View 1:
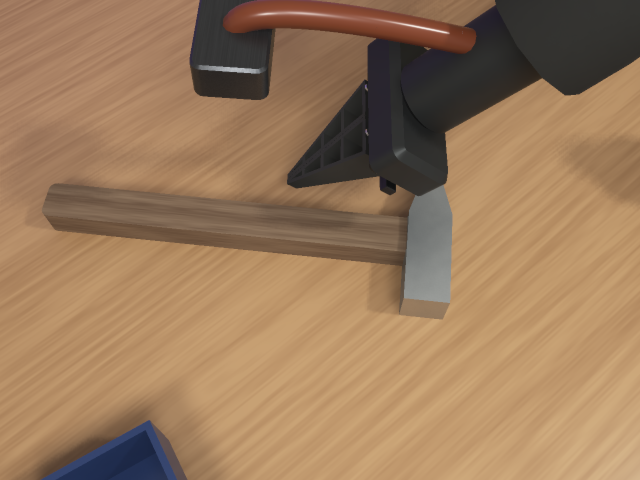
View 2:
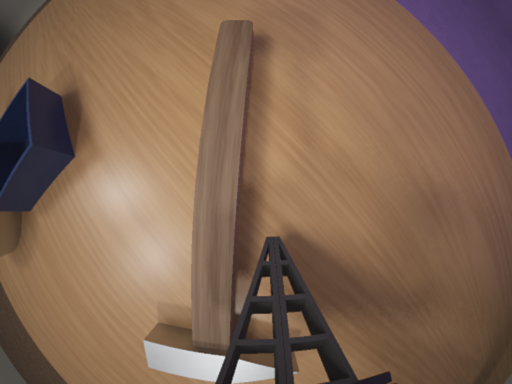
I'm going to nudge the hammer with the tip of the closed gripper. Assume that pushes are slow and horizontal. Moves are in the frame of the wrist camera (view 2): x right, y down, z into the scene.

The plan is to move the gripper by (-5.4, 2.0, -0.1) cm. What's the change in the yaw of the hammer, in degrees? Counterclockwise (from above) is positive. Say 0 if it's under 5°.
27

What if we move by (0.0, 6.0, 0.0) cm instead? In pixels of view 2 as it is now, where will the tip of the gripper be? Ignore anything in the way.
(270, 321)

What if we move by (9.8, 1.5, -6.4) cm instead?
(462, 279)

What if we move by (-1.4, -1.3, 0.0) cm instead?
(250, 220)

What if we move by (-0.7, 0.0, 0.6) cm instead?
(261, 238)
